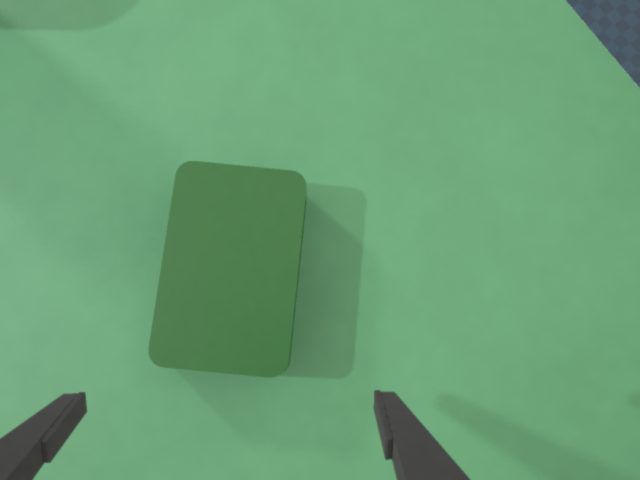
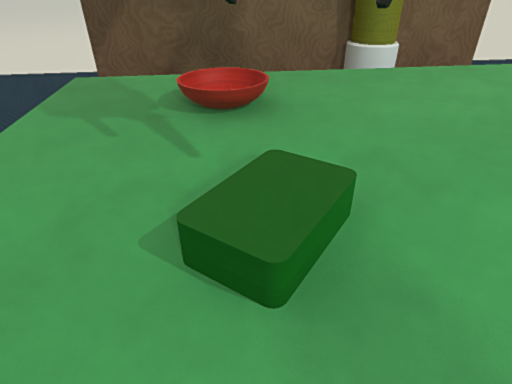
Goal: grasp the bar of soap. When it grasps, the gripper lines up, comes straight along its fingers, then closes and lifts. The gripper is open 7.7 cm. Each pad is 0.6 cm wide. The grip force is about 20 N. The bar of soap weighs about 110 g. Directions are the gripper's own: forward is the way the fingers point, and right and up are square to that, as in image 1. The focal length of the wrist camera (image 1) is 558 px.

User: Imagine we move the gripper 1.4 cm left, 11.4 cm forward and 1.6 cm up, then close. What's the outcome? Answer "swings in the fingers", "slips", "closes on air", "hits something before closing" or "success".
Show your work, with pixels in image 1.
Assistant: Open fingertips: (146, 244) and (314, 244)
Their height above the table: 1.1 cm
Way in: clear.
The fingers overlap it by 1.8 cm from their tips.
Width at the pads: 5.9 cm
Once gripped, the pads press on it about 5° from head-on.
Weight: about 110 g
Center of mass: (233, 269)
The pads can hold that.
Answer: success

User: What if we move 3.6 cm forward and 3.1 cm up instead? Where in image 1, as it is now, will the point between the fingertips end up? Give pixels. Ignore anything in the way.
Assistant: (243, 254)

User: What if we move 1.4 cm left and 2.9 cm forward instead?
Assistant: (198, 355)
